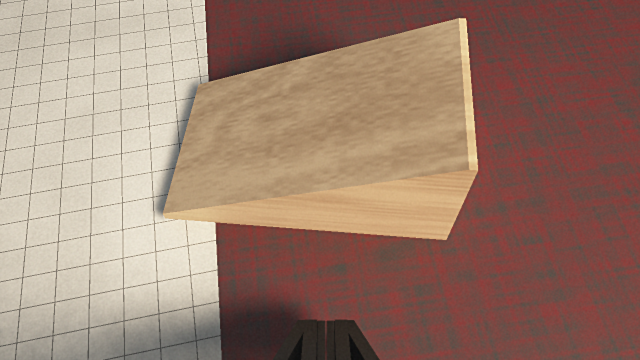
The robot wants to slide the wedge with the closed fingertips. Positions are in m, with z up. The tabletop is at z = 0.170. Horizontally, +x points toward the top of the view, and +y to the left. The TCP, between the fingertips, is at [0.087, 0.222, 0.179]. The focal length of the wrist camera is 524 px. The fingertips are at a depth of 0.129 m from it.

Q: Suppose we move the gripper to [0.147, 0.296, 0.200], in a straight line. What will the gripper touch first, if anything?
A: Nothing

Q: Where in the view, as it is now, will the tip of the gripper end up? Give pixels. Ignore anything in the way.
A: [54, 95]

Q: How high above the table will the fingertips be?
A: 0.030 m
